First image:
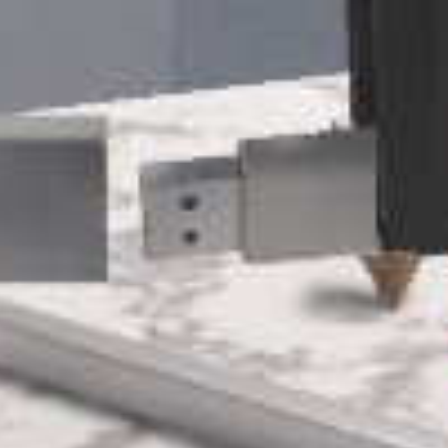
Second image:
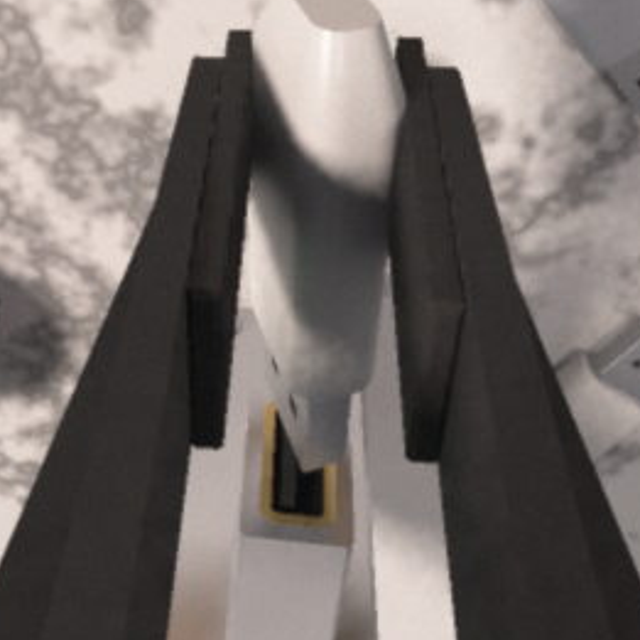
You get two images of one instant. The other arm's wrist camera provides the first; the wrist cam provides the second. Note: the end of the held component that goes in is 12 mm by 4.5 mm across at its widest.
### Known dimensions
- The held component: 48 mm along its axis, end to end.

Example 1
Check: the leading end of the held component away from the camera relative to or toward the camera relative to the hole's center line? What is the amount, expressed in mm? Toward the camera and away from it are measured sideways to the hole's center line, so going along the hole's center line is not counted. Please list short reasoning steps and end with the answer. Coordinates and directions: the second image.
The second image: tip at (303, 417), hole at (298, 460)
The first image: tip at (141, 212), hole at (107, 198)
Let g be the gap along the axis, d the offset away from the second image's camera, and s the offset to the right in the second image
s ≈ -0.2 mm
In the second image it looks 4.0 mm out along the axis: 0.65 g + 0.76 d = 4.0
In the first image it looks 4.2 mm out along the axis: 1.0 g - 0.02 s = 4.2
Solving: g = 4.2 mm, d = 1.7 mm
Final answer: away, 1.7 mm

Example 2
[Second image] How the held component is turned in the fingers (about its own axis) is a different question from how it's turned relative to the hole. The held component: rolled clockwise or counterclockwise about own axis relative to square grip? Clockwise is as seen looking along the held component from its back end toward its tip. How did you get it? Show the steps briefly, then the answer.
Across its tip, its midline runs from (282, 422) to (324, 411)
Square in the fingers, that would run from (281, 415) to (325, 418)
So it's rolled about 21° counterclockwise
Final answer: counterclockwise

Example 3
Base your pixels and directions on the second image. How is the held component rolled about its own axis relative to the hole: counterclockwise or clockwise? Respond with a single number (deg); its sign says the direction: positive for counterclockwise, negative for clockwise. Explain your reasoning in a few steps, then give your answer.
Across its tip, its midline runs from (282, 422) to (324, 411)
Matched to the hole, that would run from (281, 415) to (325, 418)
So it's rolled about 21° counterclockwise
Final answer: 21

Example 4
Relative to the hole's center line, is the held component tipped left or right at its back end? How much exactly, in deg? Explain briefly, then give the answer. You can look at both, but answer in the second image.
Tip at (303, 417)
30 mm back along its center line: (317, 183)
If it were straight, that would be at (340, 169)
The difference has a component of 20.2 px left
At about 11.84 px/mm, that's 20.2 / 11.84 = 1.7 mm
Its back end leans asin(1.7 / 30) = 3° that way, so its tip points right
Final answer: left, 3°

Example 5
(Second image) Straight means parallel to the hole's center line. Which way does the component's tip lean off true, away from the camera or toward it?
Away

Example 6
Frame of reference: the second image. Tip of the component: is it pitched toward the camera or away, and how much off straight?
Away, 5°
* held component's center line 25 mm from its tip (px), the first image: (346, 193)
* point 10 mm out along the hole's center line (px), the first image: (189, 198)
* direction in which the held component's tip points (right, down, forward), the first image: [-1.00, 0.09, 0.00]
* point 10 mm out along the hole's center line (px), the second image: (309, 388)
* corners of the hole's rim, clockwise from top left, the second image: (274, 408), (324, 413), (325, 518), (269, 512)
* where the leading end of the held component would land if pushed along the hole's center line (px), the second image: (299, 446)
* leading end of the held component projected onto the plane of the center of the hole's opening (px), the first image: (107, 213)
